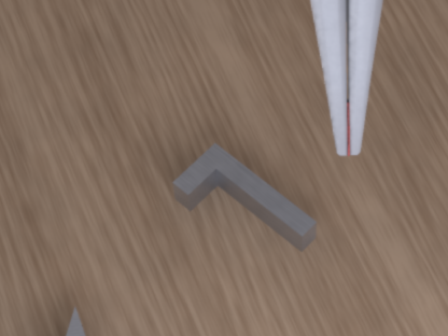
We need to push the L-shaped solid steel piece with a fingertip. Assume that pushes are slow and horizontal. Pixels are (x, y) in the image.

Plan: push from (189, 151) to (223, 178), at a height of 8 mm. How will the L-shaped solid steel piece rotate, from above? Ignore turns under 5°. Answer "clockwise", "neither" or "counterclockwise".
neither
